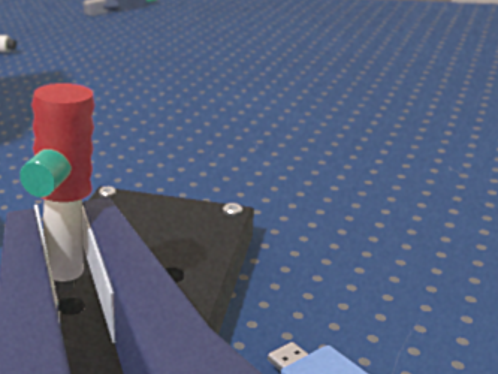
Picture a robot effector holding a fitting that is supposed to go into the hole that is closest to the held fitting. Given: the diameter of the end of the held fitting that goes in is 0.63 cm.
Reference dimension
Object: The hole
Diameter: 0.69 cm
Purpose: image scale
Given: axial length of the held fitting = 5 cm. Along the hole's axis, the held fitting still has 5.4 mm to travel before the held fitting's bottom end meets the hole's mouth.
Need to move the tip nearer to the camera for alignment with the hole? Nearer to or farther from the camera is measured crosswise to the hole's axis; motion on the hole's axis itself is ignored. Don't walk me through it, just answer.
Yes

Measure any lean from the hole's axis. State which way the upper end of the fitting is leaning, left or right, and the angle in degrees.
Right, 6 degrees

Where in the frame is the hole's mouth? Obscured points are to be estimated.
(71, 305)

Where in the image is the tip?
(62, 284)

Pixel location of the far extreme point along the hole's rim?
(70, 296)

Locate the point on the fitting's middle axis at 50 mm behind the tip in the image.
(63, 93)

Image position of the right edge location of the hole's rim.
(84, 303)

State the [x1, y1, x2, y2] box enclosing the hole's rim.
[57, 296, 85, 314]

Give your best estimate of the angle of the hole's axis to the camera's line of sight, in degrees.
51 degrees

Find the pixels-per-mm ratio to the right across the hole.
4.0

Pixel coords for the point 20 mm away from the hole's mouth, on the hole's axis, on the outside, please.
(64, 238)

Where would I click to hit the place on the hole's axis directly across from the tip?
(69, 287)
